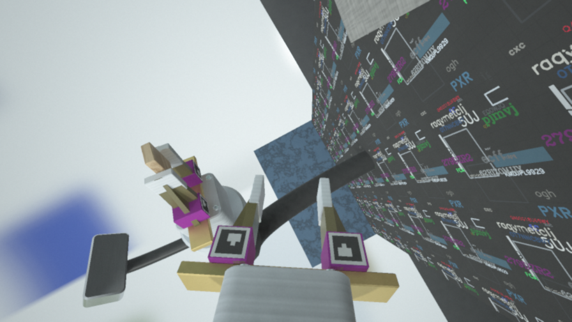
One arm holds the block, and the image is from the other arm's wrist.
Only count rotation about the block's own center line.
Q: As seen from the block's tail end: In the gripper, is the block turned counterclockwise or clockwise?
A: clockwise
